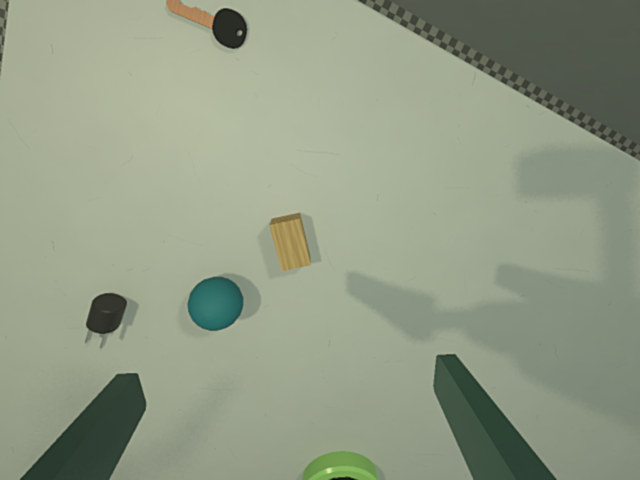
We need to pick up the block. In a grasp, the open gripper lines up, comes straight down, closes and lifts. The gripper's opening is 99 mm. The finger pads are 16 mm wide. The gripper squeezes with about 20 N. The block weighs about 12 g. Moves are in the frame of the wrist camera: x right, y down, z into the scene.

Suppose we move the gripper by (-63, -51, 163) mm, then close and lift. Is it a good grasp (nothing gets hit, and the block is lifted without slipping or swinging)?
No.

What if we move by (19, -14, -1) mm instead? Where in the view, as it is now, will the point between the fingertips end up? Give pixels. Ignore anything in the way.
(347, 338)

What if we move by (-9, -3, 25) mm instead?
(274, 346)

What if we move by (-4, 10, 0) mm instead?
(279, 407)

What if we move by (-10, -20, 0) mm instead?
(261, 320)
